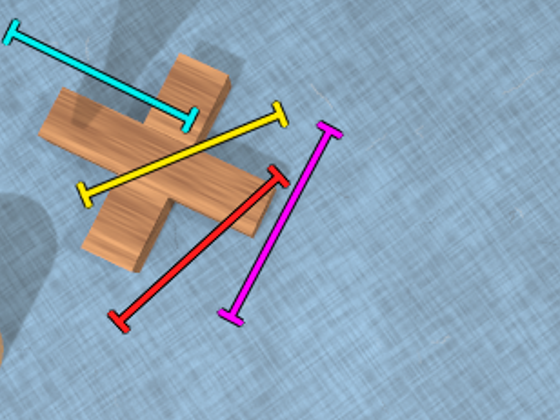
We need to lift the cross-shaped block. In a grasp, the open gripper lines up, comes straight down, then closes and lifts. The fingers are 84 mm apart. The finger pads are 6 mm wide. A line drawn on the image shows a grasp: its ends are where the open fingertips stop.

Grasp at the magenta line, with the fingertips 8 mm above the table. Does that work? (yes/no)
no
